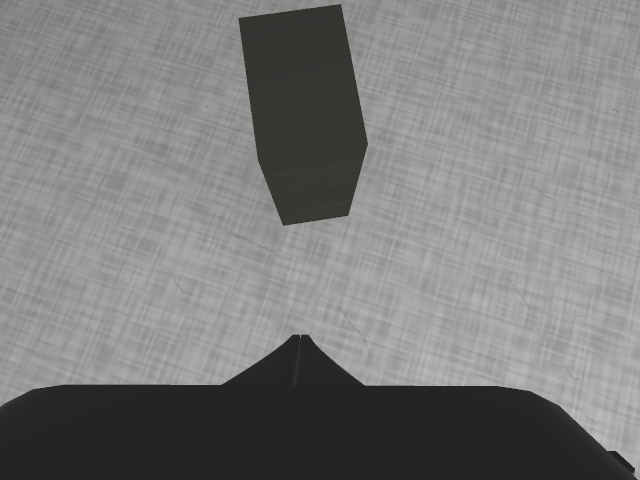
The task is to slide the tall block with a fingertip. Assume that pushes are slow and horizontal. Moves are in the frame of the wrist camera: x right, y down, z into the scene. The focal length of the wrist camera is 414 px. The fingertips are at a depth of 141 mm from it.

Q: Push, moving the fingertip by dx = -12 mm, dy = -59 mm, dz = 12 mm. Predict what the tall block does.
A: It slides, and turns clockwise by about 35° (seen from above).

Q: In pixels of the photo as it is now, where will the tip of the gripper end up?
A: [269, 187]

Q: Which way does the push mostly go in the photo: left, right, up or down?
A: up

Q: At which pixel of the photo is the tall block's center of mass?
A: [305, 139]
